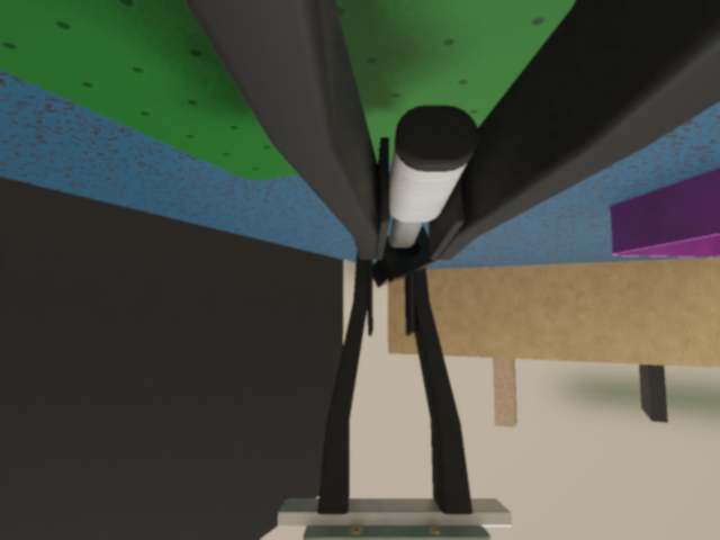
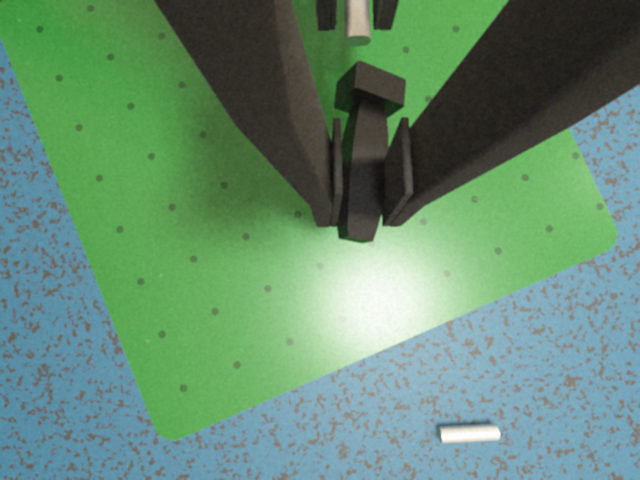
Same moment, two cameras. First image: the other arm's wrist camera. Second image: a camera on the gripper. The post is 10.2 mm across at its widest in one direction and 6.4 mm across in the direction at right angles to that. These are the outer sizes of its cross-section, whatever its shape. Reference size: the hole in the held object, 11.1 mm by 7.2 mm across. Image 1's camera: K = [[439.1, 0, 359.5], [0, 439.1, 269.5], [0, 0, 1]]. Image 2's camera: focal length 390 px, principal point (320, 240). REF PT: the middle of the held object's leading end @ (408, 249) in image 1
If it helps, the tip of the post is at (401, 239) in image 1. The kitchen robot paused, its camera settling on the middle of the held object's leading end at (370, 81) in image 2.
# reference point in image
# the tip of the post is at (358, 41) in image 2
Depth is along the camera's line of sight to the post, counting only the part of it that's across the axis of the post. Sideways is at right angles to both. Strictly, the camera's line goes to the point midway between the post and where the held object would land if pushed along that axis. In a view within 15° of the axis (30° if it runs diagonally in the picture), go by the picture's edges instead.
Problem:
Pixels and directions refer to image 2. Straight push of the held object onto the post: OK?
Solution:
No. Swing the held object's tail end 6.7° right, pivoting on its leading end. Turn it 25.2° counterclockwise, as seen from its tail end. Shift the held object 4.5 mm left and 0.9 mm toward the camera. Then push it straight on.
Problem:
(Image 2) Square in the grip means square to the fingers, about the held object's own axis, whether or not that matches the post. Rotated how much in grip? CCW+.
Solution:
-25.2°
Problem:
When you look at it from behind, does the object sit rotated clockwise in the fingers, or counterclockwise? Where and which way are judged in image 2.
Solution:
clockwise
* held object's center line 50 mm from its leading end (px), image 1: (387, 273)
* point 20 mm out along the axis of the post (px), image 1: (397, 252)
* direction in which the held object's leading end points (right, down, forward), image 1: [0.12, -0.21, -0.97]
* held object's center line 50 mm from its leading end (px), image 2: (359, 203)
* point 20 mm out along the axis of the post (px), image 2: (359, 86)
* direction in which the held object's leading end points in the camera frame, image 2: [0.11, -0.98, 0.17]
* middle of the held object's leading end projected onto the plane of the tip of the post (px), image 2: (369, 41)
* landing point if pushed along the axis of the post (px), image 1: (413, 238)
